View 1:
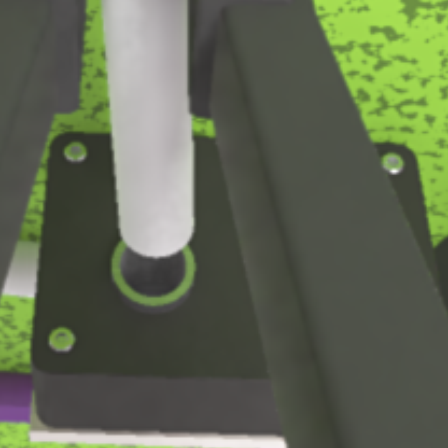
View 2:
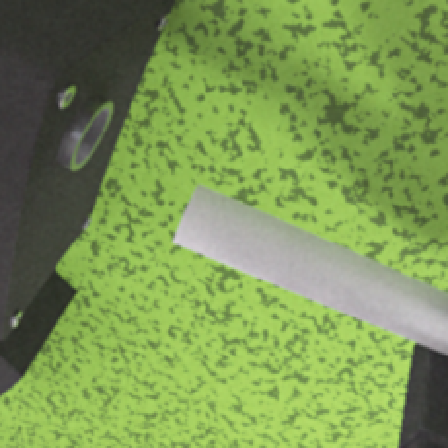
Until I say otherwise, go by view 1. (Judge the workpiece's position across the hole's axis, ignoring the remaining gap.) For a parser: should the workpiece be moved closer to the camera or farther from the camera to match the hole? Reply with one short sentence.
It should be moved farther from the camera.
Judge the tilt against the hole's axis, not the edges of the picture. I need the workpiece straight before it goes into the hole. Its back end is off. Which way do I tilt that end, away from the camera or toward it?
Toward the camera.
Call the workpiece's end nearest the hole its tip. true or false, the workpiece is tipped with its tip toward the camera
true
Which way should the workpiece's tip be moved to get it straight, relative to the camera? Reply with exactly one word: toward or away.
away
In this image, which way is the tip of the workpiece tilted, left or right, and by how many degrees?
Right, 4 degrees
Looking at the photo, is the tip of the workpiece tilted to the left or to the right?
To the right.
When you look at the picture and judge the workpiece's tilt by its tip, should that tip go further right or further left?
The tip should go further left.
